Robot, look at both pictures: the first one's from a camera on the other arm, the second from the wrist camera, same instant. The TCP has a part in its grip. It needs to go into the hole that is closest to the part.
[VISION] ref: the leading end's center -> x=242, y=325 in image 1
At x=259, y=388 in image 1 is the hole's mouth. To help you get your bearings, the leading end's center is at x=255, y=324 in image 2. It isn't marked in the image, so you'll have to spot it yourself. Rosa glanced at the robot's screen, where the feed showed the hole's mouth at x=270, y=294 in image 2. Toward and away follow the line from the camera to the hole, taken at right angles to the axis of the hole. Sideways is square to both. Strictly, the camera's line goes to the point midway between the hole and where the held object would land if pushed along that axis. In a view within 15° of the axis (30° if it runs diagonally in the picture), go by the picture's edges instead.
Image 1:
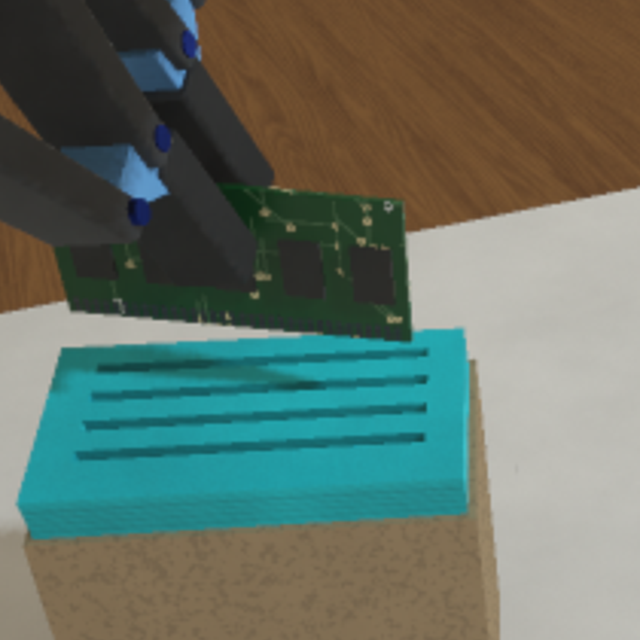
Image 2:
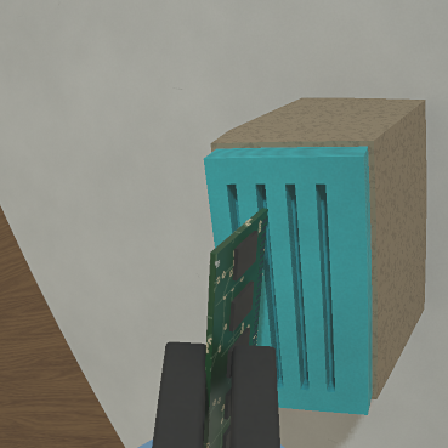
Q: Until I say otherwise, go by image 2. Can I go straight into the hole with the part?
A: No. Tilt the part's rear end 5° right, pivoting on its leading end. Turn it 9° counterclockwise, as seen from its rear end. Then slide it straight in.
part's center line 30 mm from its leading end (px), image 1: x=220, y=200
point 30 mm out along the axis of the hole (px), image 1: x=230, y=279
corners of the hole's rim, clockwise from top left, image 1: x=90, y=392, x=426, y=374, x=426, y=384, x=88, y=401
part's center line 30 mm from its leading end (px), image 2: x=213, y=379
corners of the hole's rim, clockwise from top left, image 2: x=255, y=184, x=265, y=184, x=283, y=387, x=275, y=386
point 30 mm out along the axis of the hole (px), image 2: x=241, y=346
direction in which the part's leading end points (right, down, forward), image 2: [0.35, -0.31, 0.88]
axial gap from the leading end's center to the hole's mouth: 18.1 mm
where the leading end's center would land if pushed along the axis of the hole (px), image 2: x=272, y=294
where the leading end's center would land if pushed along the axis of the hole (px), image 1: x=259, y=389
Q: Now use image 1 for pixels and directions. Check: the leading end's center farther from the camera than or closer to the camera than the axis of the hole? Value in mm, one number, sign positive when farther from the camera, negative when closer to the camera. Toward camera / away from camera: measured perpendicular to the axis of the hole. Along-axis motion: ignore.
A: -0.4
